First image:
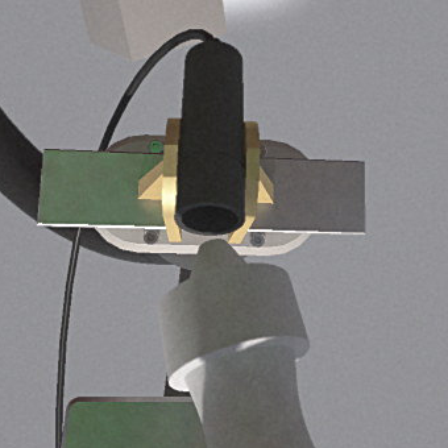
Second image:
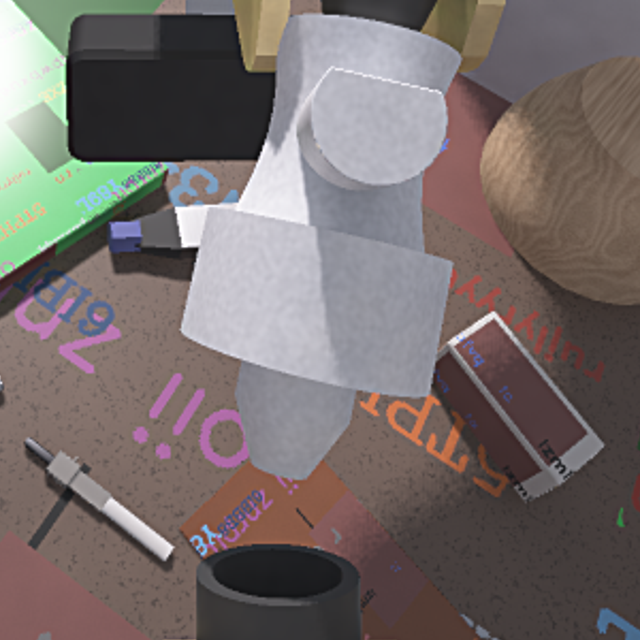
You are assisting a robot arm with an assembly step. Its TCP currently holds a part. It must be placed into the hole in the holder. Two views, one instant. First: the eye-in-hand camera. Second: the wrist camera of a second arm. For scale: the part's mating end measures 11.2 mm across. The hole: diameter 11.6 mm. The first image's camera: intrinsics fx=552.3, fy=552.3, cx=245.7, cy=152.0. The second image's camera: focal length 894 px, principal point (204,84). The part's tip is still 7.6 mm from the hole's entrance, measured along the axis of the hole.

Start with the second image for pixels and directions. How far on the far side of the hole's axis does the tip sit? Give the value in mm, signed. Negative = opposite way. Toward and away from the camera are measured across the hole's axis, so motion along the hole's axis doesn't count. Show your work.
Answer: The second image: tip at (279,469), hole at (277,571)
The first image: tip at (212,245), hole at (209,219)
Let g be the gap along the axis, d the offset away from the second image's camera, and s the offset to the right in the second image
s ≈ 0.3 mm
In the second image it looks 8.5 mm out along the axis: 0.94 g + 0.33 d = 8.5
In the first image it looks 4.8 mm out along the axis: 0.88 g - 0.47 d + 0.05 s = 4.8
Solving: g = 7.6 mm, d = 4.1 mm
=> +4.1
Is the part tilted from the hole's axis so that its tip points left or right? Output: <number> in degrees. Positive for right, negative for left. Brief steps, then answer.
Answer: Tip at (279,469)
30 mm back along its center line: (342,159)
If it were straight, that would be at (275,151)
The difference has a component of 67.7 px right
At about 10.09 px/mm, that's 67.7 / 10.09 = 6.7 mm
Its tail end leans asin(6.7 / 30) = 13° that way, so its tip points left
=> -13
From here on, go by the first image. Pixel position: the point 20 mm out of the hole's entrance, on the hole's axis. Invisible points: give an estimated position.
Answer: (207,318)
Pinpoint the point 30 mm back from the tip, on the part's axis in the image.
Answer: (251,414)
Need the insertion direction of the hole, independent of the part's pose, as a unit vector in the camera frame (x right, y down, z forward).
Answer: [-0.01, -0.82, 0.57]
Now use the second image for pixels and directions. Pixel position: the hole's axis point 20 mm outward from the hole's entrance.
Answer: (274,338)
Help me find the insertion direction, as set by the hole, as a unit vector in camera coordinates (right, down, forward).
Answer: [0.00, 0.99, -0.16]
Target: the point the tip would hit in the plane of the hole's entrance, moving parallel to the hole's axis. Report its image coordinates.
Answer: (280,555)
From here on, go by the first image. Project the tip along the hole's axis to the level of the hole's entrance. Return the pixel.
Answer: (213,210)
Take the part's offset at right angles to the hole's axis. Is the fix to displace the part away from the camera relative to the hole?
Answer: Yes
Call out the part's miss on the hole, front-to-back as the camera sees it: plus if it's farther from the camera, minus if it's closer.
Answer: -4.1 mm
